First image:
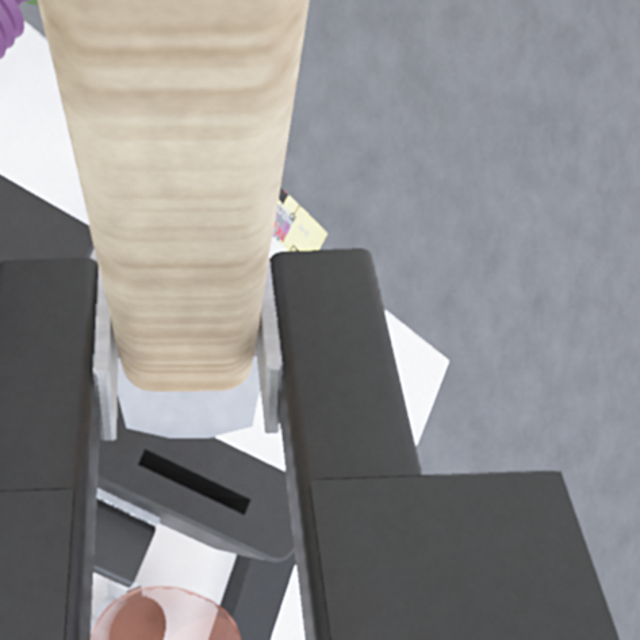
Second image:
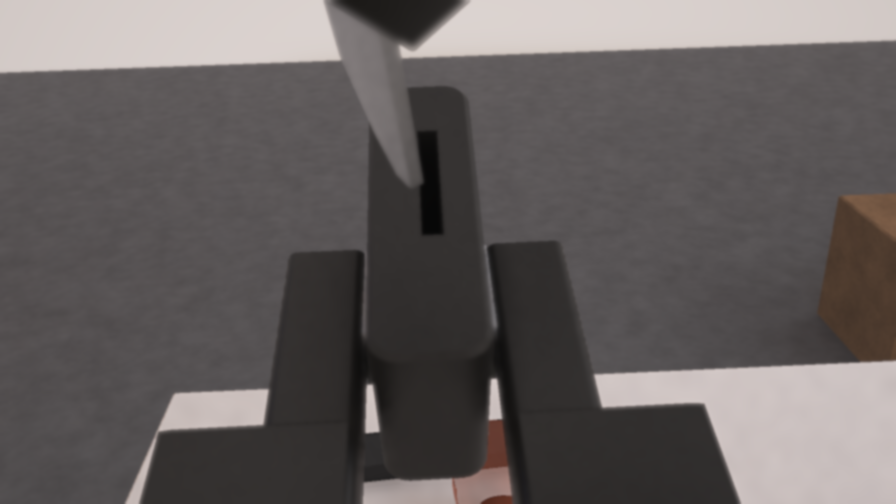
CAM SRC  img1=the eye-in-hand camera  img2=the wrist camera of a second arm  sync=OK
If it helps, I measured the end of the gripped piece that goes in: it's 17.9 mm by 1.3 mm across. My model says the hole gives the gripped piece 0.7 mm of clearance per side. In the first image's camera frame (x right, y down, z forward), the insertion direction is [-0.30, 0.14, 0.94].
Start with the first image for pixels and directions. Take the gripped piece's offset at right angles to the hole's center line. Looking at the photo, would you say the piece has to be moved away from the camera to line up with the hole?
Yes

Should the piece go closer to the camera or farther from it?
Farther

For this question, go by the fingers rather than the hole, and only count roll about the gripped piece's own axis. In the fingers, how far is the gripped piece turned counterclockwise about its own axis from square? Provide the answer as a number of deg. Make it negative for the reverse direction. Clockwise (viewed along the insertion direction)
-2

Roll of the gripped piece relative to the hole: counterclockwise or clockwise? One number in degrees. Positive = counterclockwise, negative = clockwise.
23

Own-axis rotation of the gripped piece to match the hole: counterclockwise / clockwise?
clockwise

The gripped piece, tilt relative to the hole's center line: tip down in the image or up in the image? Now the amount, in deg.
12 deg down

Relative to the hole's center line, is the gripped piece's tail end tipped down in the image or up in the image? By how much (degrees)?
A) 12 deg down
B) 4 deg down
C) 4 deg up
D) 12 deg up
D

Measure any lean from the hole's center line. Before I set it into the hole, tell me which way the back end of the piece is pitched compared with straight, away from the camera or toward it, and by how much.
Toward the camera by 17°

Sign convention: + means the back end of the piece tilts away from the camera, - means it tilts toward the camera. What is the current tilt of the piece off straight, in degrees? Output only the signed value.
-17
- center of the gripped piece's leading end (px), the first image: [190, 435]
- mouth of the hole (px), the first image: [195, 482]
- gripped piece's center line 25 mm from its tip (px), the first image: [188, 391]
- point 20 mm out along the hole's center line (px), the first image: [236, 483]
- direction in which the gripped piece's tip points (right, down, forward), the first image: [0.00, 0.34, 0.94]
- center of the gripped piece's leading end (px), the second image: [388, 152]
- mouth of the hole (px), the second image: [429, 179]
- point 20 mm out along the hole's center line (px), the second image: [424, 49]
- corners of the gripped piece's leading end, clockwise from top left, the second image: [374, 133], [379, 130], [402, 172], [397, 175]
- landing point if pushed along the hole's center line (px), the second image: [394, 218]
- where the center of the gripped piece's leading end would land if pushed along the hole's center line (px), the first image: [170, 437]
